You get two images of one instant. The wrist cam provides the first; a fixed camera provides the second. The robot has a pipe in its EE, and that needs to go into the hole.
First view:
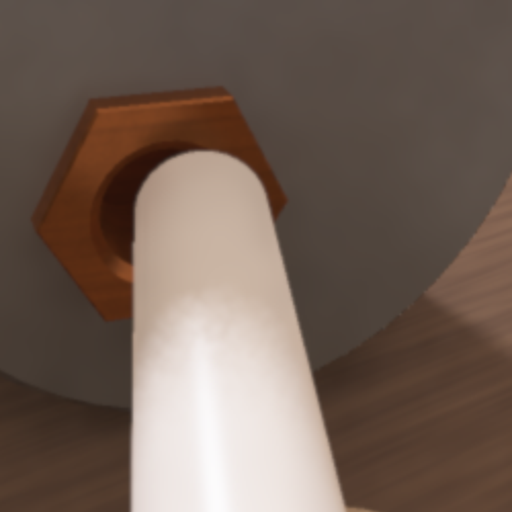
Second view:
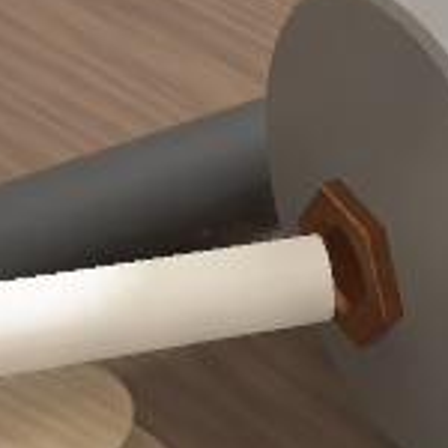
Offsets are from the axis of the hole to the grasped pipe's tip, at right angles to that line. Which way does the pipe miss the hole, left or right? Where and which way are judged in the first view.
right
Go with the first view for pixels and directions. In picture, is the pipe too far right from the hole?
Yes
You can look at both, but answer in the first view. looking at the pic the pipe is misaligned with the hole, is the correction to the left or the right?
to the left
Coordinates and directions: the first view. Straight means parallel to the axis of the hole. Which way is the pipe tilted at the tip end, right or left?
Right
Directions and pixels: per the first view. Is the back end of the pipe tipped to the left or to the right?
left
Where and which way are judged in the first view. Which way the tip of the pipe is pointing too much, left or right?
It points too much to the right.
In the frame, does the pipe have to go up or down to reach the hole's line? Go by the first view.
It has to go down in the frame.
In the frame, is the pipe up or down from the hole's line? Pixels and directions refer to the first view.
It's up from the line in the frame.
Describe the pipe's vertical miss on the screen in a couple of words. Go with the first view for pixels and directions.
Too far up
